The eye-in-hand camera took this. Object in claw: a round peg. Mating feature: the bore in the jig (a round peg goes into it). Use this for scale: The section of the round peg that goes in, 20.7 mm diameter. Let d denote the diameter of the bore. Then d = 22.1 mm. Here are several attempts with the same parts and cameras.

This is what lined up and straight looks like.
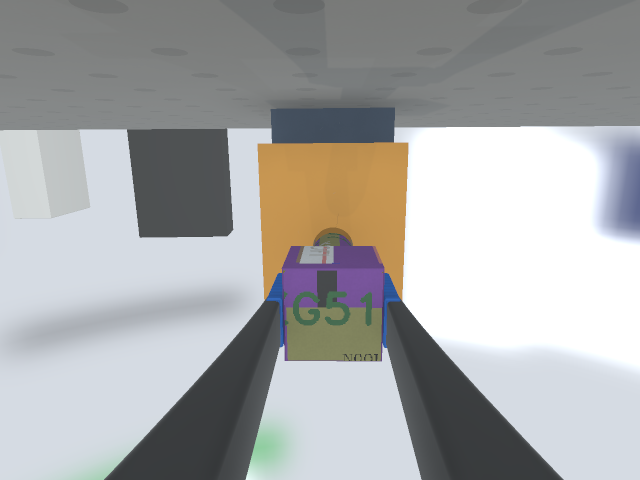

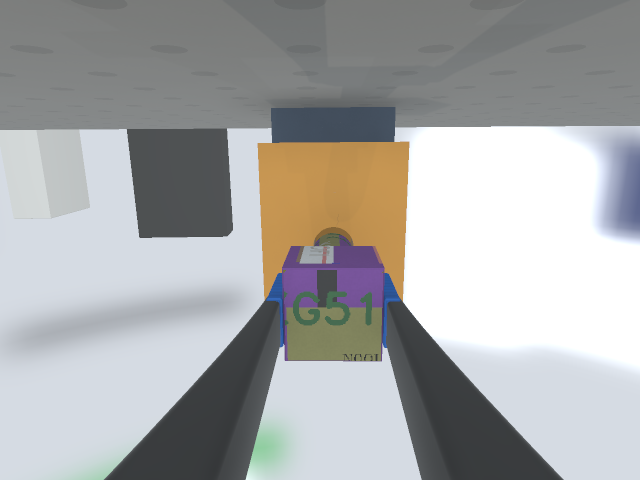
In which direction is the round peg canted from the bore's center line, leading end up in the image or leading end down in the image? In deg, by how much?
0°
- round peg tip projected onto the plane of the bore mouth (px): (332, 247)
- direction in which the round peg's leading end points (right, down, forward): [0.03, -0.22, 0.97]

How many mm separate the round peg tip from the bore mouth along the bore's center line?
Can't tell exactly from nearly end-on: probably 0 to 11 mm. A look from the side would settle it.

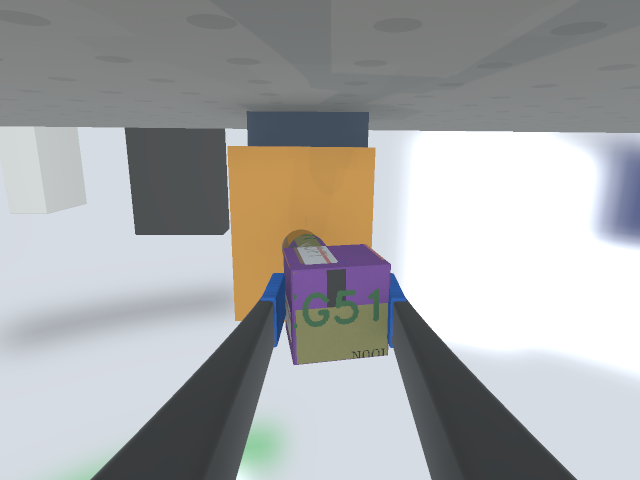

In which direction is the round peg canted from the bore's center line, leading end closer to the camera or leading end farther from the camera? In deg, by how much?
farther, 4°
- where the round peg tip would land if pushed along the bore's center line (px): (308, 246)
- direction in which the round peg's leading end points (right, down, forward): [-0.18, -0.21, 0.96]
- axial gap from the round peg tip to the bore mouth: 12.7 mm

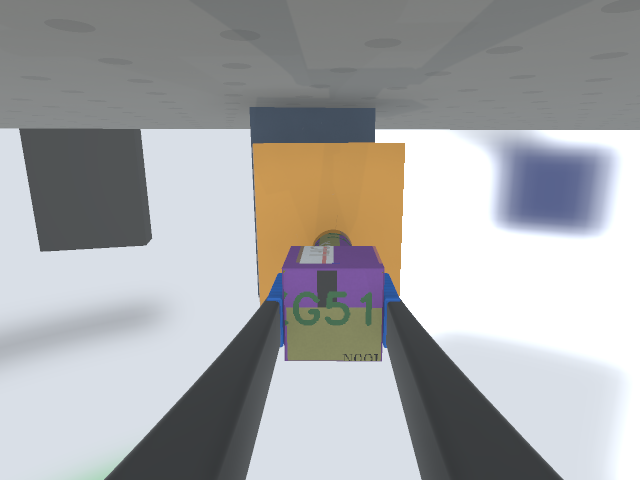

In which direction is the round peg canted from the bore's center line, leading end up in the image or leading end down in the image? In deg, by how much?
0°
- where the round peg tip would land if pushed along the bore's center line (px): (331, 249)
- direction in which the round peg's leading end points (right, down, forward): [0.03, -0.23, 0.97]
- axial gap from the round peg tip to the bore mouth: 2.7 mm

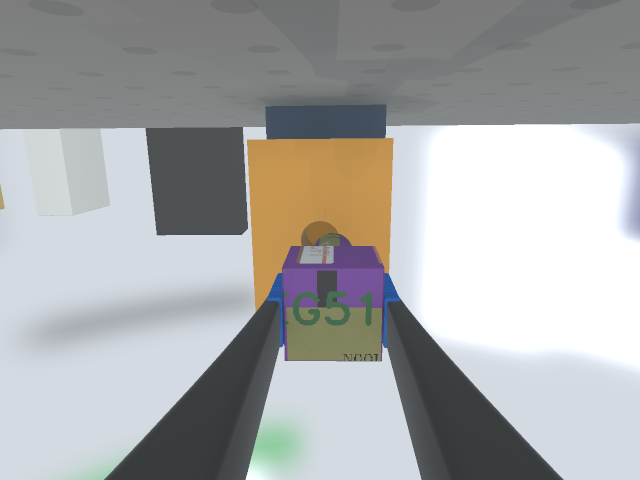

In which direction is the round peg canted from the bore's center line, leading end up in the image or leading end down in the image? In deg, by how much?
0°
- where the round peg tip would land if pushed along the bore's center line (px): (334, 244)
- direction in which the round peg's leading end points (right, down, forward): [0.03, -0.23, 0.97]

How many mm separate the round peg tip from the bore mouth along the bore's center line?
Can't tell exactly from nearly end-on: probably 0 to 18 mm. A look from the side would settle it.

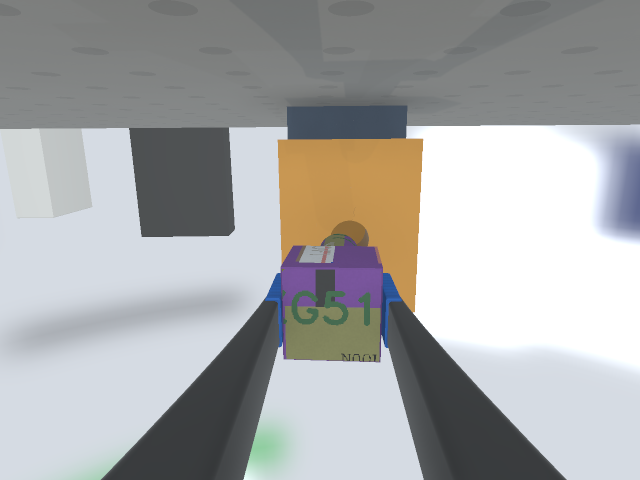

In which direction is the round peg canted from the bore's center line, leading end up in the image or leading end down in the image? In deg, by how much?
0°
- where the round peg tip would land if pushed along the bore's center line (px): (338, 243)
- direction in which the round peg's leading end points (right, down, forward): [0.07, -0.22, 0.97]

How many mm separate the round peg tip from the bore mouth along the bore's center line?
Can't tell exactly from nearly end-on: probably 0 to 21 mm. A look from the side would settle it.

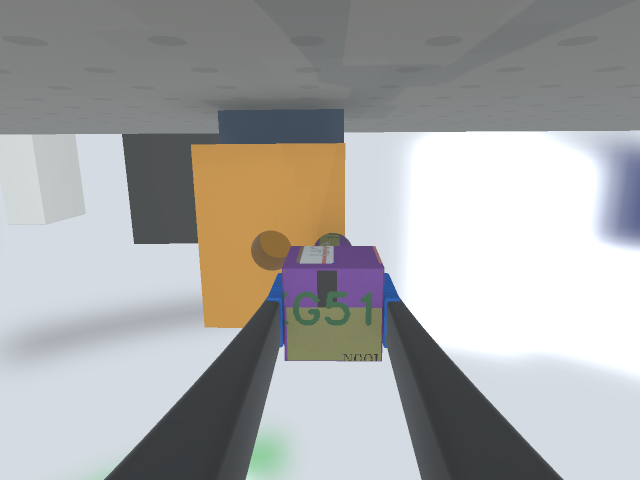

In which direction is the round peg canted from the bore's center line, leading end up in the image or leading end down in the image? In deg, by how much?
up, 1°
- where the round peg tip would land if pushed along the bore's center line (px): (333, 250)
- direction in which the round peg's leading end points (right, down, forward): [0.03, -0.23, 0.97]
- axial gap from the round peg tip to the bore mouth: 1.4 mm

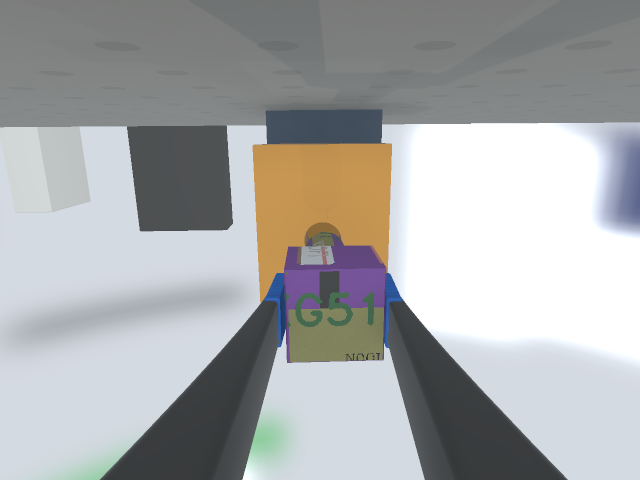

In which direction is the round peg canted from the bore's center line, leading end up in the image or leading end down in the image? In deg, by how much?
0°
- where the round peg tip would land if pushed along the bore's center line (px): (325, 238)
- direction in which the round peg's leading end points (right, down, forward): [-0.04, -0.23, 0.97]

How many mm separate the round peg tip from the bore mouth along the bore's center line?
Can't tell exactly from nearly end-on: probably 5 to 29 mm. A look from the side would settle it.
